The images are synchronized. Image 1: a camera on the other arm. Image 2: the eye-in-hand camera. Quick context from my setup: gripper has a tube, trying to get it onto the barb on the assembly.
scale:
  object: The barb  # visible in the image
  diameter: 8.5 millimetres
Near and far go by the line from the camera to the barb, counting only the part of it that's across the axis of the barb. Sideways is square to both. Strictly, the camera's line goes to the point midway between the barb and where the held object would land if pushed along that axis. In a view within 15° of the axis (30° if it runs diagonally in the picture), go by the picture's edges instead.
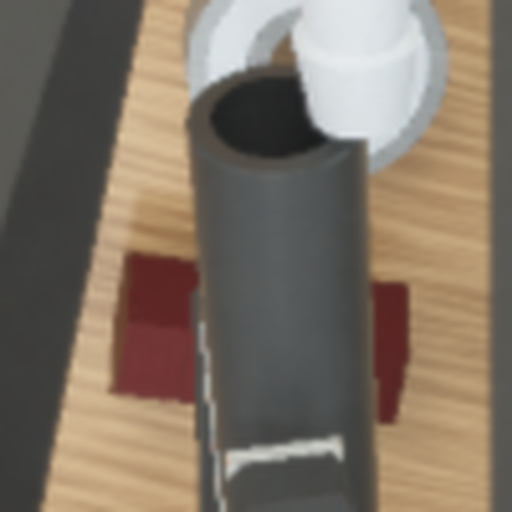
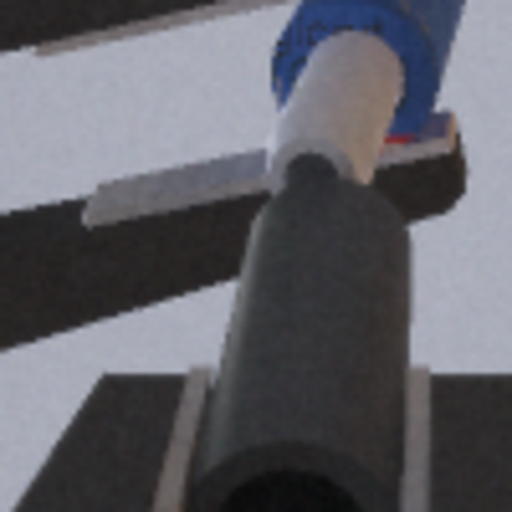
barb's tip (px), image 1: (360, 111)
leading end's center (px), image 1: (275, 116)
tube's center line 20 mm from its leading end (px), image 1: (288, 320)
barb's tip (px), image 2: (311, 179)
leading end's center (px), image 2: (330, 253)
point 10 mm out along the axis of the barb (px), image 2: (291, 224)
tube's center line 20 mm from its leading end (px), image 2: (316, 358)
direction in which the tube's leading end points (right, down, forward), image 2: [-0.02, -0.31, 0.95]
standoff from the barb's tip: 0.6 mm
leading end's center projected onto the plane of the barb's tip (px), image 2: (331, 250)
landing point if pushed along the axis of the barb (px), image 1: (275, 109)

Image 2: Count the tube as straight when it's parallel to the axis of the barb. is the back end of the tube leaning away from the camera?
no

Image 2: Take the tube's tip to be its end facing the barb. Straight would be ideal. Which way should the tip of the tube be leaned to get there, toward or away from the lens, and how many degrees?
Toward the lens, 2°

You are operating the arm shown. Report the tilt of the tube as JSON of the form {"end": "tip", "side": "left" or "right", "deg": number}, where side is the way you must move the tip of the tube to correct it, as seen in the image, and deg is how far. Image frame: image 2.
{"end": "tip", "side": "right", "deg": 4}

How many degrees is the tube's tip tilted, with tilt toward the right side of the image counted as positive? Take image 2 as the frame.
-4°

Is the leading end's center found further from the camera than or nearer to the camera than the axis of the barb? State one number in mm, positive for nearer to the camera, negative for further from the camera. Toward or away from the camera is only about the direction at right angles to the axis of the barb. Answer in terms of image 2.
-4.7

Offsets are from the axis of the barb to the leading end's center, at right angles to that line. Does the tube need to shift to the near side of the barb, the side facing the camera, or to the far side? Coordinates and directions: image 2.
near

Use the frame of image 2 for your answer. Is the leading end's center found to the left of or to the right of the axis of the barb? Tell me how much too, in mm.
3.4 mm right

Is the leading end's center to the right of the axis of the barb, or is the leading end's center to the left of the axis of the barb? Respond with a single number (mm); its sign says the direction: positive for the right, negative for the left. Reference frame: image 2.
3.4
